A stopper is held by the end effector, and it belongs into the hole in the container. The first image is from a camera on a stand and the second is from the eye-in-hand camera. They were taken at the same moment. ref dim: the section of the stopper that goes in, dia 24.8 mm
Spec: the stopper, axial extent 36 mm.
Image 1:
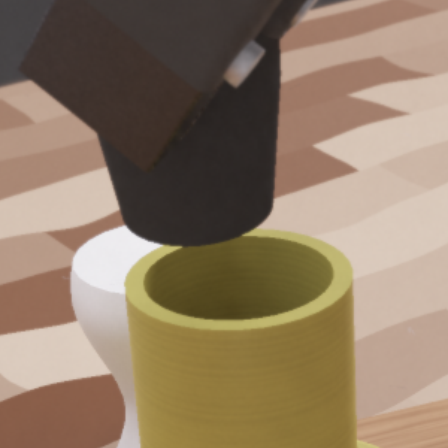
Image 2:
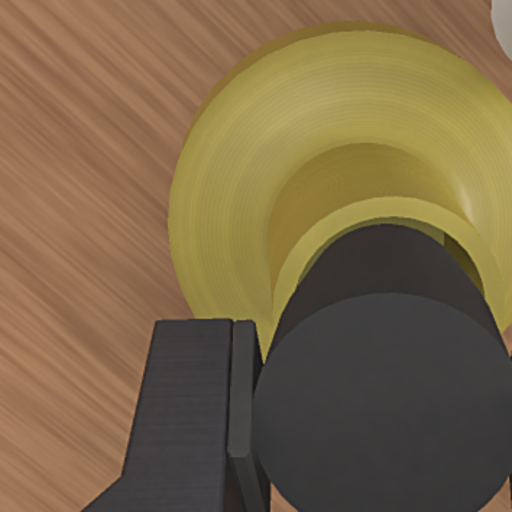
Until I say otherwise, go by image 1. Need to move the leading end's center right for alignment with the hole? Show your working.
Leading end at (198, 208), hole at (238, 275)
Gap along the axis ≈ 10.1 mm
Pushed straight in, it lands at (203, 276)
Its miss has a component of 35.3 px left
Scale that way ≈ 7.4 px/mm
Offset = 35.3 / 7.4 = 4.8 mm
Answer: Yes
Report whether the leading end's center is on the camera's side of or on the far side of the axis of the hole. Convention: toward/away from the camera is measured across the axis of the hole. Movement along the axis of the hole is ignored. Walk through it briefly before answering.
Image 1: leading end at (198, 208), hole at (238, 275)
Image 2: leading end at (385, 302), hole at (389, 311)
Let g be the gap along the axis, d the offset away from image 1's camera, and s the offset to the right in image 1
s ≈ -4.8 mm
In image 1 it looks 9.3 mm out along the axis: 0.9 g + 0.44 d + 0.01 s = 9.3
In image 2 it looks -0.1 mm across the axis (right is positive): 0.99 d + 0.16 s = -0.1
Solving: g = 10.1 mm, d = 0.7 mm
Answer: Far side
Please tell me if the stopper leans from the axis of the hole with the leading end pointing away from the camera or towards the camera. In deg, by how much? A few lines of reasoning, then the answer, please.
Leading end at (198, 208)
10 mm back along its center line: (190, 140)
If it were straight, that would be at (192, 137)
The difference has a component of 2.6 px towards the camera
At about 2.75 px/mm, that's 2.6 / 2.75 = 0.9 mm
Its back end leans asin(0.9 / 10) = 5° that way, so its leading end points away from the camera
Answer: 5° away
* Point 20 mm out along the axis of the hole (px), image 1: (230, 137)
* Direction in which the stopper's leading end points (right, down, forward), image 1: [0.07, 0.85, 0.53]
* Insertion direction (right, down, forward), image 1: [0.04, 0.90, 0.44]
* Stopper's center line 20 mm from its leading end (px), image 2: (386, 361)
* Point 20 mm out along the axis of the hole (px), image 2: (408, 365)
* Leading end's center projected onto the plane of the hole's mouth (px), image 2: (376, 279)
